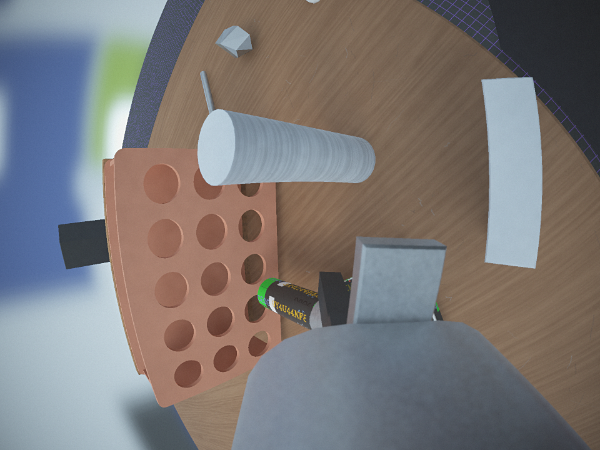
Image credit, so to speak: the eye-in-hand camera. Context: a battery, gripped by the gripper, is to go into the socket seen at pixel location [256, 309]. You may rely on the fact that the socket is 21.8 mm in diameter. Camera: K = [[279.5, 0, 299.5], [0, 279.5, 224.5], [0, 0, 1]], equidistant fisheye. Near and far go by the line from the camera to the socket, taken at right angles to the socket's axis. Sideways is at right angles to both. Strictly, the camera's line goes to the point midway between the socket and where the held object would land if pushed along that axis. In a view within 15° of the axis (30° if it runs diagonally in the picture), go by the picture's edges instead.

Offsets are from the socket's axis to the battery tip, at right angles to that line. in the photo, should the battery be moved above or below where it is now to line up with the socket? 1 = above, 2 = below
2

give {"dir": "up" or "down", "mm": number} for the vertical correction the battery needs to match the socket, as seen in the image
{"dir": "down", "mm": 14.5}

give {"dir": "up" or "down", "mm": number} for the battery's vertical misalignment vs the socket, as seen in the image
{"dir": "up", "mm": 14.5}

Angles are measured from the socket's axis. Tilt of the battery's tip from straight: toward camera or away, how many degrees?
Away, 7°
